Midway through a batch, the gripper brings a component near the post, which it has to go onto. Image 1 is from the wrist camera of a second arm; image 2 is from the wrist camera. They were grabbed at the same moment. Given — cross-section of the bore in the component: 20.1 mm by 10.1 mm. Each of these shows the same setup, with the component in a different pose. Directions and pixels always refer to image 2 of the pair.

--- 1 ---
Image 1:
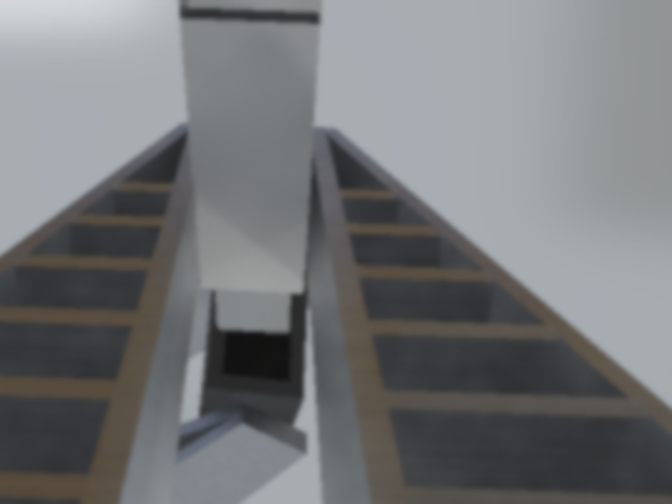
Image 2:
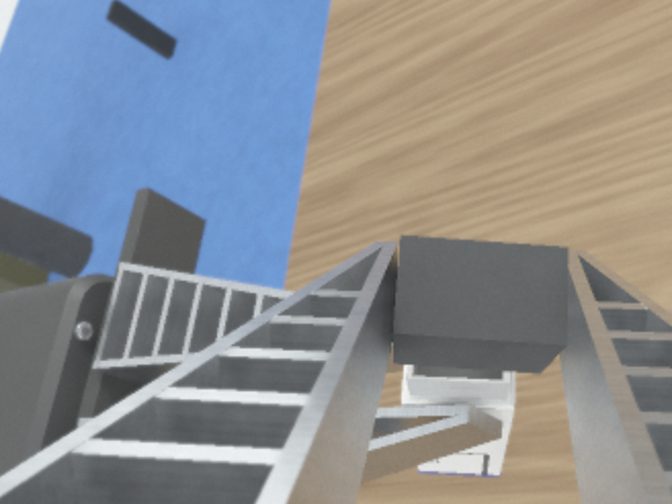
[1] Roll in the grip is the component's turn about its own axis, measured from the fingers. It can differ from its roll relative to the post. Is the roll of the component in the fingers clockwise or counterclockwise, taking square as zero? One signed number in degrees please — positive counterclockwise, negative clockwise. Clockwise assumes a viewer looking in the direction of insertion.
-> 0
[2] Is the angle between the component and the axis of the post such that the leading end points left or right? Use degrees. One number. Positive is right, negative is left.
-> -5
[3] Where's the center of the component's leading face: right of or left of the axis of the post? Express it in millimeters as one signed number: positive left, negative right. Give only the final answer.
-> -2
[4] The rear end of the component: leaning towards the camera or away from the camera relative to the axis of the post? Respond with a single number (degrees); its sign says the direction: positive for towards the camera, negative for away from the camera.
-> +7
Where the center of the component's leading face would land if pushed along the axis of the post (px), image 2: x=468, y=355
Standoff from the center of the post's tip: 16 mm

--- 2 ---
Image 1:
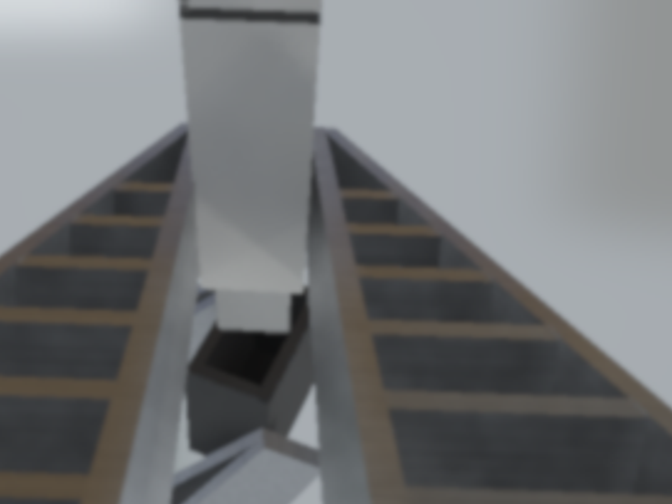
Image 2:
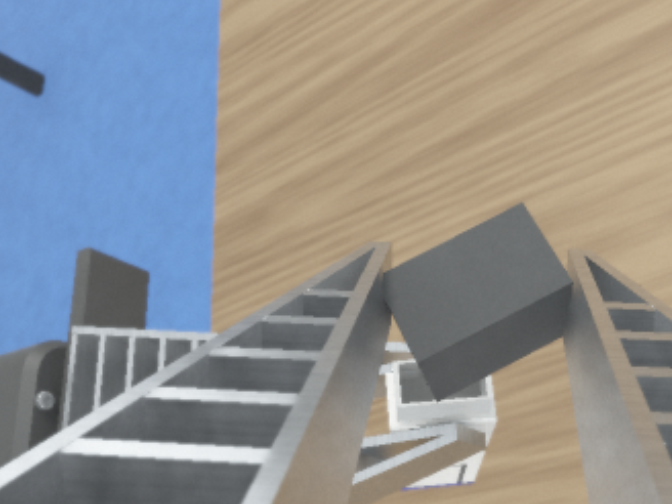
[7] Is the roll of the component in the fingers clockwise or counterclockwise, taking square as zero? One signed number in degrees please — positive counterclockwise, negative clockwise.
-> +30
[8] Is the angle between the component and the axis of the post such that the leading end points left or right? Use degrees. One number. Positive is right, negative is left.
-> +8
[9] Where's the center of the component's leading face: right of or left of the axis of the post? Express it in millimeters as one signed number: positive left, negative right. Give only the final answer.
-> -6
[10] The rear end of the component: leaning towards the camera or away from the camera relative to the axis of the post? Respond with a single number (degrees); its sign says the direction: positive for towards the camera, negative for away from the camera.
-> +2
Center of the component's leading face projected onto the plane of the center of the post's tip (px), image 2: x=472, y=378
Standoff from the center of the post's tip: 27 mm
